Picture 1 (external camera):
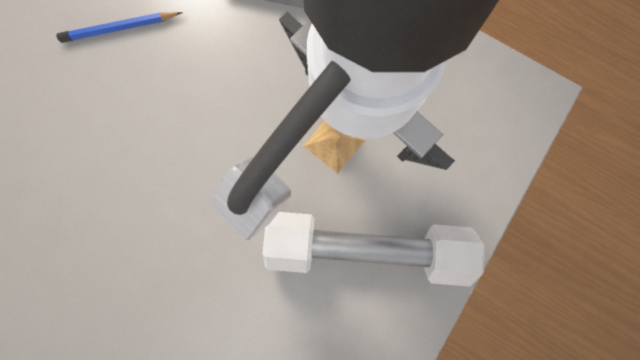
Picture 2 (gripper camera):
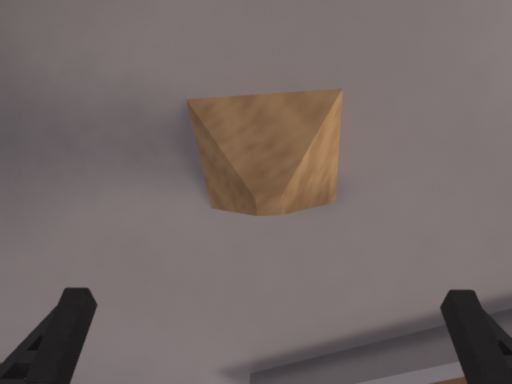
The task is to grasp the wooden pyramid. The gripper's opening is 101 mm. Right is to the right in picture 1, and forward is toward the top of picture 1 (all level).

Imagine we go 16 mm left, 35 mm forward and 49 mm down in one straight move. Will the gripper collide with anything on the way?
Yes
